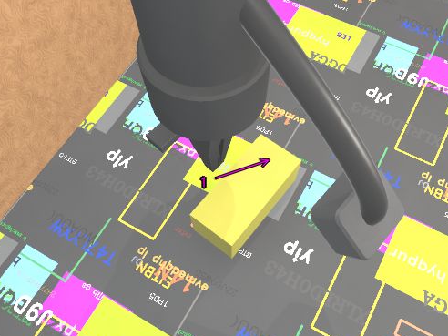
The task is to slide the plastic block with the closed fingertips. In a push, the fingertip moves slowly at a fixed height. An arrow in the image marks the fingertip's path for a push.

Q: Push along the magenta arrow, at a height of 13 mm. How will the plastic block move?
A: It slides, and turns clockwise by about 20° (seen from above).
